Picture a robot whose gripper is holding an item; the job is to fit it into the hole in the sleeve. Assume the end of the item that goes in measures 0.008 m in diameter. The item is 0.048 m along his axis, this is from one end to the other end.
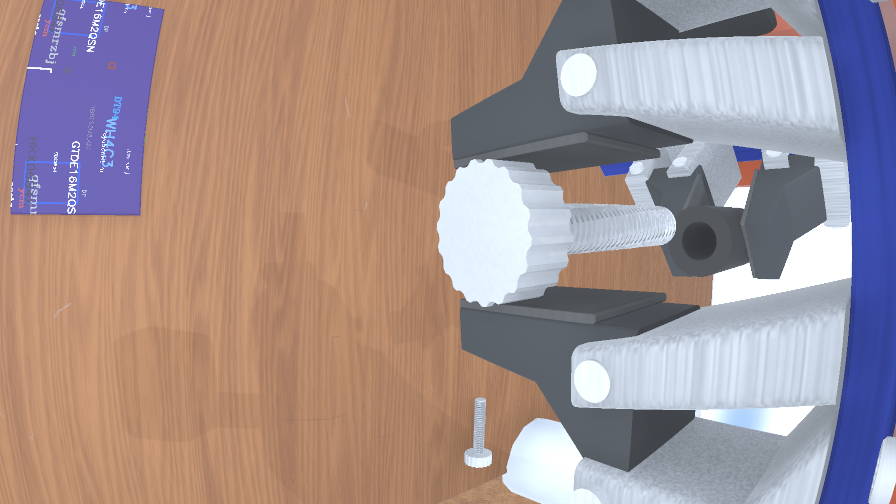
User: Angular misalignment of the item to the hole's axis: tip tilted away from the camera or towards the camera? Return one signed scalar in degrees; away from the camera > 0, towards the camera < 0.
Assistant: -2
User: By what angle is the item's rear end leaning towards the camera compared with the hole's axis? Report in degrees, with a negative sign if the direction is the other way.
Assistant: -2
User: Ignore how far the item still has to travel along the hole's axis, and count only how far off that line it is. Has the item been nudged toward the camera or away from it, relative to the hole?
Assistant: Away from it
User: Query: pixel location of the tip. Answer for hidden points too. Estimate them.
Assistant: [660, 225]
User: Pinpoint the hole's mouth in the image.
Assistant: [698, 241]
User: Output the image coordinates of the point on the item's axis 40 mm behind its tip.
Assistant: [520, 230]
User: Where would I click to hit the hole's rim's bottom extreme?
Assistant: [700, 260]
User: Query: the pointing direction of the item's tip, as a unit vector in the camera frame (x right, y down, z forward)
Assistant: [0.80, -0.06, 0.59]
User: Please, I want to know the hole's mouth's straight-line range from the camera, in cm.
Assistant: 11.2 cm
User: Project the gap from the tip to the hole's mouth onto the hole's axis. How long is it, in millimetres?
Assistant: 16.2 mm
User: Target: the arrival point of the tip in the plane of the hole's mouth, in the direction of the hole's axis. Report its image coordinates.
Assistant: [690, 224]
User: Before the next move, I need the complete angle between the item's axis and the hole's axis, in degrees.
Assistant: 2°
